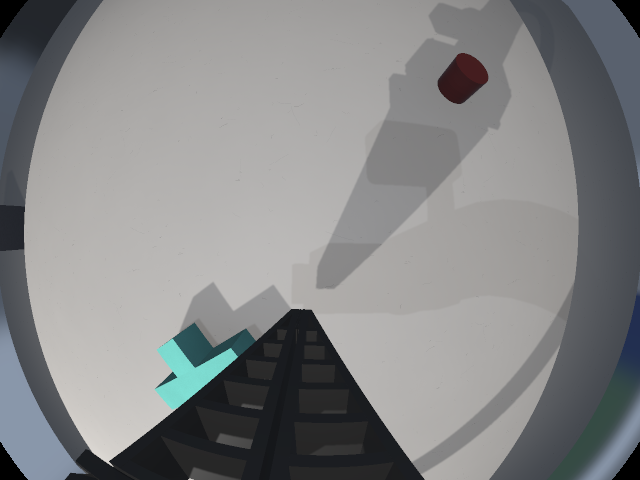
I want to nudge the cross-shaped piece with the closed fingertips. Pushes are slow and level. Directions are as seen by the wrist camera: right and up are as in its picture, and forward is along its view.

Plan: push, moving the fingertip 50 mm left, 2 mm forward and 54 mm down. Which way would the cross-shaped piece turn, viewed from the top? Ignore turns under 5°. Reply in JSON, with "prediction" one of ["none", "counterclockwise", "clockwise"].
{"prediction": "clockwise"}

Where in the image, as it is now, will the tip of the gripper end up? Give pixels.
(233, 383)

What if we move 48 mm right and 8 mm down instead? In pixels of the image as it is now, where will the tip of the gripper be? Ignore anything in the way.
(379, 329)

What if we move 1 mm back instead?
(301, 320)
